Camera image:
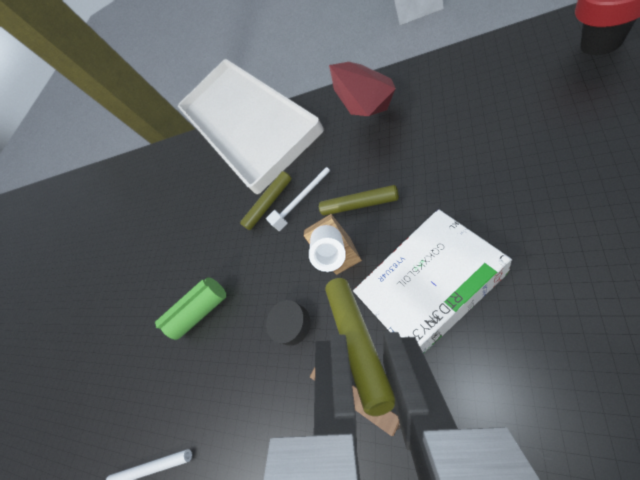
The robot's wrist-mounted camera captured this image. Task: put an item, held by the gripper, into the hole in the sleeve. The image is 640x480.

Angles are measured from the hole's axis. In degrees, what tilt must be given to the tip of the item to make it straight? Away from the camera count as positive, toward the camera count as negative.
+17°
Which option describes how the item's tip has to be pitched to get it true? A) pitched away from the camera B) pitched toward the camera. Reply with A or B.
A
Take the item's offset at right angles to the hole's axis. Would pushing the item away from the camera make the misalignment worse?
Yes
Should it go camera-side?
Yes.
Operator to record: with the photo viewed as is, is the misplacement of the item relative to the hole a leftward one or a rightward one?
Rightward
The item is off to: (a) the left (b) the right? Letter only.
b
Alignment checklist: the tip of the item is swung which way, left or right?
left
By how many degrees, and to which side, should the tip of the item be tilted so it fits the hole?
10° to the right
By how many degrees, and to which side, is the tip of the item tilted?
10° to the left
